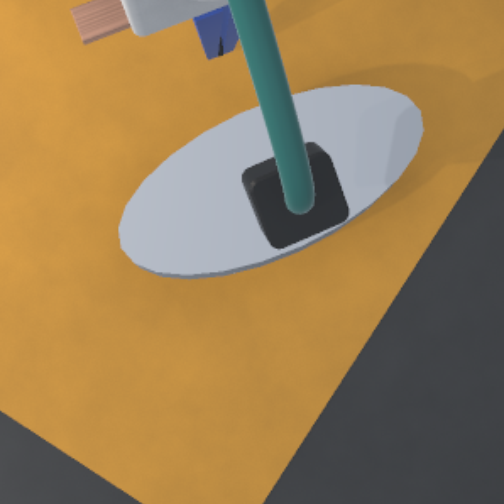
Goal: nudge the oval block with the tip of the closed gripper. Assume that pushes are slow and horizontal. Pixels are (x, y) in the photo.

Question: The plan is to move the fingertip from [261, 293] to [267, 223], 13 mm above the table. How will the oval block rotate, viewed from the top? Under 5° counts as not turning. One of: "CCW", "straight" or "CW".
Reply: straight
